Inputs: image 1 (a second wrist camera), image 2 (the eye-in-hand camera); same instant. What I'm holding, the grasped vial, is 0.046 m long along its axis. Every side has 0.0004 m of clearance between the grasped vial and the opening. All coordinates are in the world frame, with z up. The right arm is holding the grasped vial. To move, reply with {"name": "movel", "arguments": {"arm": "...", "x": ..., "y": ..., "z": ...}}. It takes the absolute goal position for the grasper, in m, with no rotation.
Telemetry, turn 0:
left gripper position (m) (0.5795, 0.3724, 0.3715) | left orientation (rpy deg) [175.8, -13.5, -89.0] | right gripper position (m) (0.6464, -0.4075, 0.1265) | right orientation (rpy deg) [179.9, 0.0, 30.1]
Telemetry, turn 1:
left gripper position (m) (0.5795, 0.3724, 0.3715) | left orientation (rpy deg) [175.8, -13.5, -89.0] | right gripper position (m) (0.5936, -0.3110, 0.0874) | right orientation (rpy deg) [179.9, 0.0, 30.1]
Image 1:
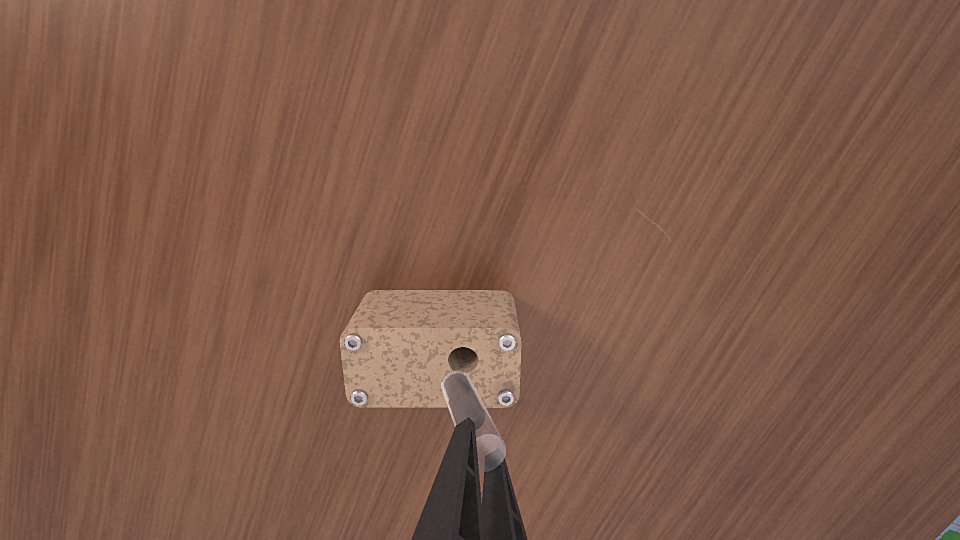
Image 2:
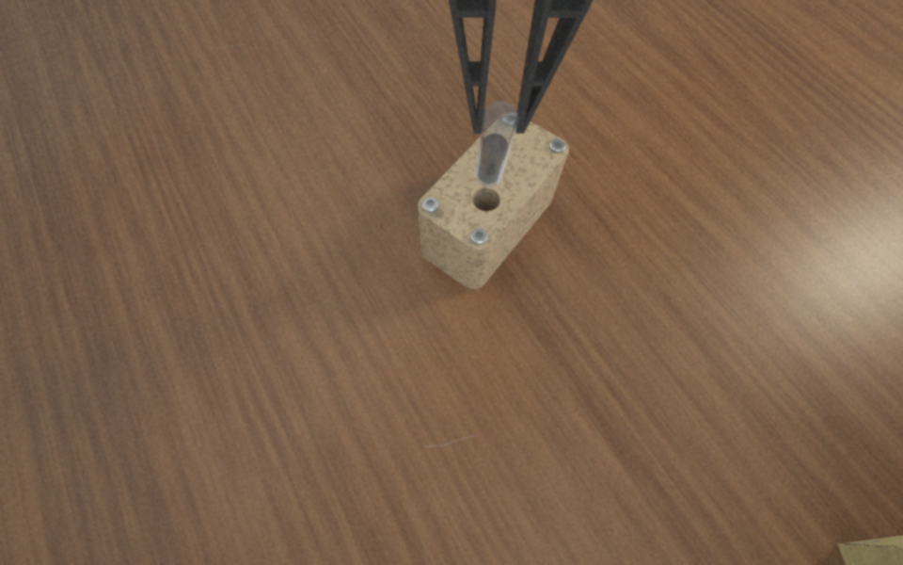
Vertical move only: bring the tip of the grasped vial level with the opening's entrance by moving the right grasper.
{"name": "movel", "arguments": {"arm": "right", "x": 0.5936, "y": -0.3110, "z": 0.0746}}
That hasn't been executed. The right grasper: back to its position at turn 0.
{"name": "movel", "arguments": {"arm": "right", "x": 0.6464, "y": -0.4075, "z": 0.1265}}
